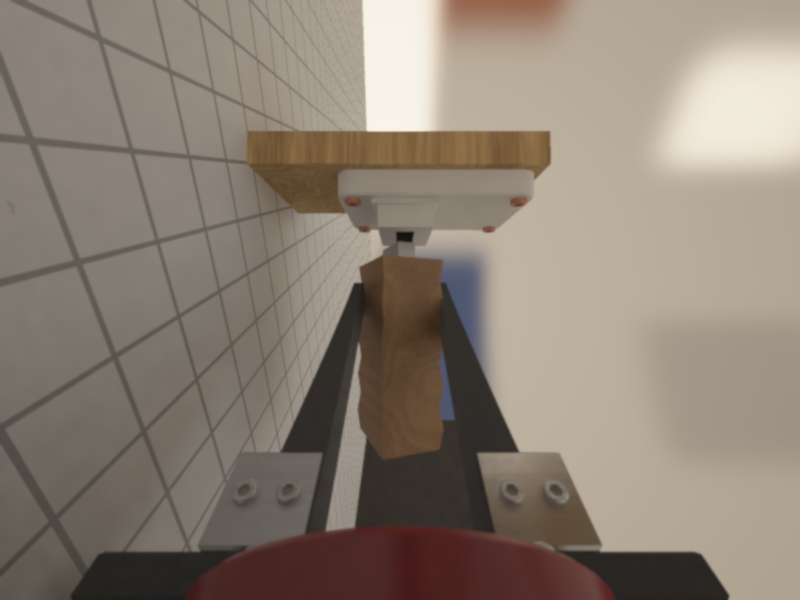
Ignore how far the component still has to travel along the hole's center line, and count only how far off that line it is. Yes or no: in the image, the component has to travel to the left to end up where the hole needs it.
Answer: No
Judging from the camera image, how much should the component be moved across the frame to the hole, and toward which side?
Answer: 3 mm toward the right
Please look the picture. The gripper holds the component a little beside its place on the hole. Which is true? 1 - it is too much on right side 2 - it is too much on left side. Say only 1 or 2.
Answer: 2
